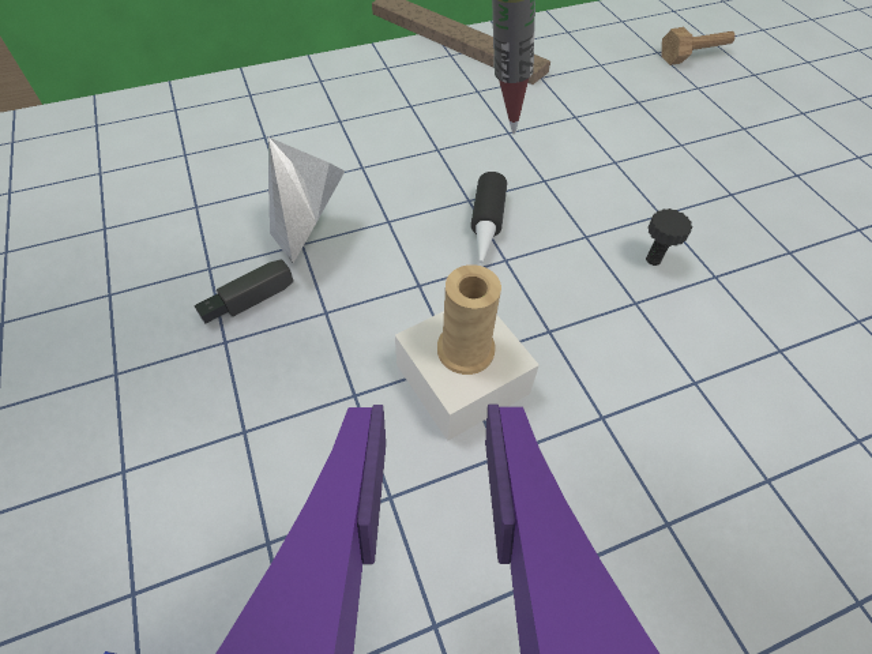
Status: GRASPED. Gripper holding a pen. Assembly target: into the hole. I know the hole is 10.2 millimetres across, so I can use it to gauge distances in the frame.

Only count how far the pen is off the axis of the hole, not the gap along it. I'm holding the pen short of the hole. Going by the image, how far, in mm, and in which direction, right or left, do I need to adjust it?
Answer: 6 mm, left

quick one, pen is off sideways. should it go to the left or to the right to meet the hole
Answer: to the left

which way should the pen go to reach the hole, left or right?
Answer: left

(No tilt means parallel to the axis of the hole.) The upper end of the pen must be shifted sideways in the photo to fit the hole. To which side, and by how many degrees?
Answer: Right, 7°

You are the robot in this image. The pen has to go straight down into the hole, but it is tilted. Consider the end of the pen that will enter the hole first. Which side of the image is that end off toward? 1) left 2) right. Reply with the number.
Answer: 2

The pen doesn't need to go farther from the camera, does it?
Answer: Yes, it does.

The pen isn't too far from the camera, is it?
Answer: No, it isn't.

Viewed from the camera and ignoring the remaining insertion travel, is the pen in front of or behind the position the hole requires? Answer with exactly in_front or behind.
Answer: in_front

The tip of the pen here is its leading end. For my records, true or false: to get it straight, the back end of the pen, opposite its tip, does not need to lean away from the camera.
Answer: False

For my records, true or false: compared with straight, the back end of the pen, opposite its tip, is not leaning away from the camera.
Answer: True

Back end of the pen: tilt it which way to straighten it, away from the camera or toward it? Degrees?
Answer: Away from the camera, 3°
